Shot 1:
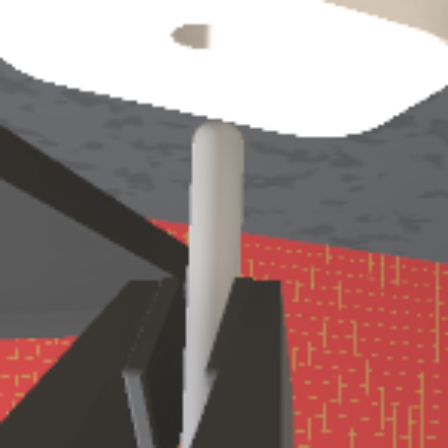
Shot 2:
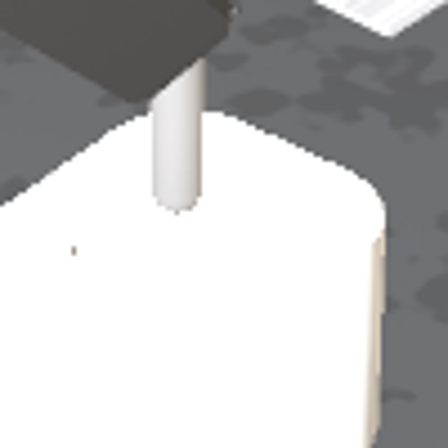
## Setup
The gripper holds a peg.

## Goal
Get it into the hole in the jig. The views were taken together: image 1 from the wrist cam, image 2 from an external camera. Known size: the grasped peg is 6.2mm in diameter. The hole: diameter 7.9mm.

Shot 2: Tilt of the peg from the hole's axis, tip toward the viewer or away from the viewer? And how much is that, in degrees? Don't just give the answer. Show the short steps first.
If it were straight, the peg would be seen about 53° from end-on
It's seen about 53° from end-on
Its back end leans 53 - 53 = 0°
Answer: 0 deg

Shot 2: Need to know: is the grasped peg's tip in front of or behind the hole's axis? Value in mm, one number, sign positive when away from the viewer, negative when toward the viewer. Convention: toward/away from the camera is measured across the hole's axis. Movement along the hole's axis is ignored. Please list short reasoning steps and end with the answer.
Shot 2: tip at (177,208), hole at (104,249)
Shot 1: tip at (219,121), hole at (206,38)
Let g be the gap along the axis, d the offset away from shot 2's camera, and s the offset to the right in shot 2
s ≈ 8.8 mm
In shot 2 it looks 4.7 mm out along the axis: 0.8 g + 0.6 d - 0.01 s = 4.7
In shot 1 it looks 1.8 mm across the axis (right is positive): 0.94 d + 0.33 s = 1.8
Solving: g = 6.9 mm, d = -1.2 mm
Answer: -1.2

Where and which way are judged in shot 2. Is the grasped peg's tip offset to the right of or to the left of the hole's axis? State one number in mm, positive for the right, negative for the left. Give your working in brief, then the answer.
Tip at (177,208), hole at (104,249)
Gap along the axis ≈ 6.8 mm
Pushed straight in, it lands at (177,254)
Its miss has a component of 73.0 px to the right
Scale that way ≈ 8.32 px/mm
Offset = 73.0 / 8.32 = 8.8 mm
Answer: 8.8
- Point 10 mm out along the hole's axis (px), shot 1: (204,120)
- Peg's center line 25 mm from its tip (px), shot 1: (212,319)
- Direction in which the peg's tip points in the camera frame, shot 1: [0.00, -0.99, 0.15]
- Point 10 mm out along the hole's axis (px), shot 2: (103,182)
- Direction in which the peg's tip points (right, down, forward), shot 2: [0.06, 0.77, 0.64]
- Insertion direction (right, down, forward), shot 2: [0.06, 0.77, 0.64]
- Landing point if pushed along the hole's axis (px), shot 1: (220,69)

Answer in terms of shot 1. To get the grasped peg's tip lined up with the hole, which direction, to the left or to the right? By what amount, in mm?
Left, 1.8 mm
